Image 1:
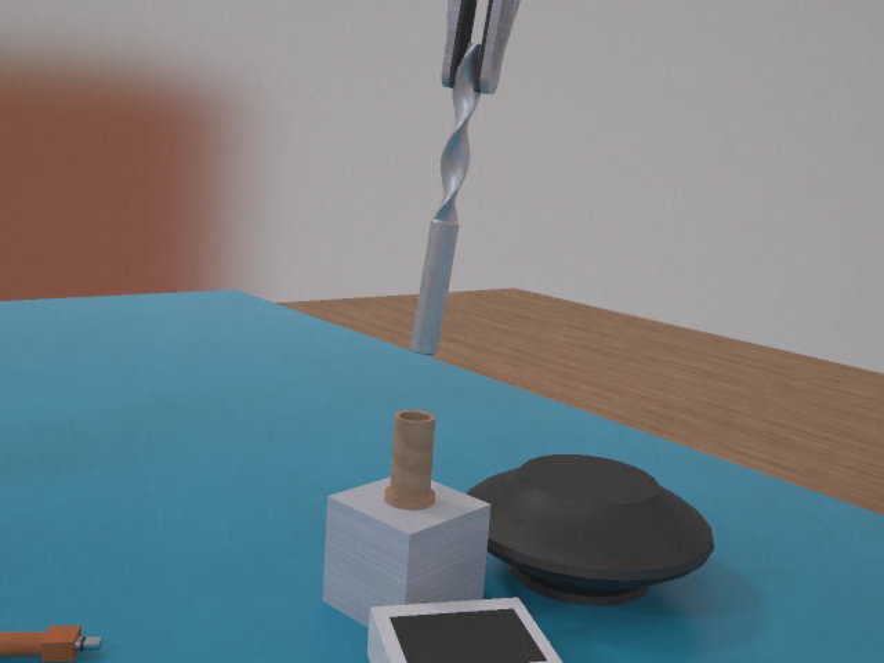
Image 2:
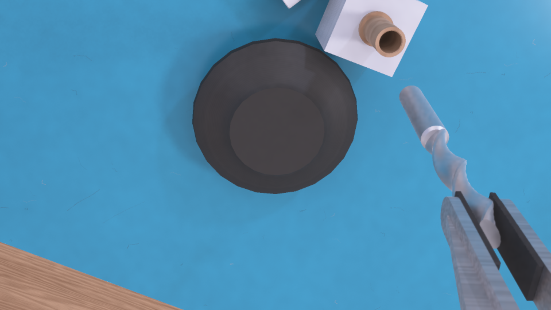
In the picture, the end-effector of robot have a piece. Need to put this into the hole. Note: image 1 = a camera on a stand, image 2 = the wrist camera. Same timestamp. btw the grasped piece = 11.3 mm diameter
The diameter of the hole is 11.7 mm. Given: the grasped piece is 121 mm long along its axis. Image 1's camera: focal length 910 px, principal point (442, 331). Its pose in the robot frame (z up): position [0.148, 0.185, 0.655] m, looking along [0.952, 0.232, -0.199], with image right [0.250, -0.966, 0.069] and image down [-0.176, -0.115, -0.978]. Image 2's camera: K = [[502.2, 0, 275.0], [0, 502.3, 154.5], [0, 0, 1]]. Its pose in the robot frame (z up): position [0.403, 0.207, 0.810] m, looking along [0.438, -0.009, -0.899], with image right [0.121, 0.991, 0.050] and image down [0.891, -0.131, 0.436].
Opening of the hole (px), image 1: (415, 415)
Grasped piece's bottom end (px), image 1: (423, 352)
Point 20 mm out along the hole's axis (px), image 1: (418, 365)
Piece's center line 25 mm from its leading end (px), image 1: (433, 292)
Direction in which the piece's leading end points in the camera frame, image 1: [-0.16, 0.96, 0.23]
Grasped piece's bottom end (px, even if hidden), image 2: (410, 95)
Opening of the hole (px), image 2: (390, 42)
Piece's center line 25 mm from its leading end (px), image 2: (420, 113)
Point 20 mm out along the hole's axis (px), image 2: (401, 52)
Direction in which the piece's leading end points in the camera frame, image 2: [0.05, -0.44, 0.90]
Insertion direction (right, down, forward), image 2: [-0.05, -0.44, 0.90]
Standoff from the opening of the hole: 20 mm
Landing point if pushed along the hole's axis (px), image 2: (399, 83)
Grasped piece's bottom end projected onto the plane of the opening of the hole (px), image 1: (420, 399)
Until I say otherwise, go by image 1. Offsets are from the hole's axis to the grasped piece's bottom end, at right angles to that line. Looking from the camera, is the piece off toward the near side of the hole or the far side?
Far side
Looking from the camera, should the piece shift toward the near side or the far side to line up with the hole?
Near side
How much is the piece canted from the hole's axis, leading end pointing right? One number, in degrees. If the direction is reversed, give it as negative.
-5
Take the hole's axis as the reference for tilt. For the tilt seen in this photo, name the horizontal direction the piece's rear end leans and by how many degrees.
Right, 5°
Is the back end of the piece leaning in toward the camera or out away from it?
toward
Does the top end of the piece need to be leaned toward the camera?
No
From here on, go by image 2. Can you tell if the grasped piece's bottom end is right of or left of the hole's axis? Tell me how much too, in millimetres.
Right, 7 mm
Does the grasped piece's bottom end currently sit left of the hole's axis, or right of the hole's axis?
Right
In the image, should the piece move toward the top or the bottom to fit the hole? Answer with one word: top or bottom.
top
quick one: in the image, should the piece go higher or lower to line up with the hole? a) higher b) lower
a
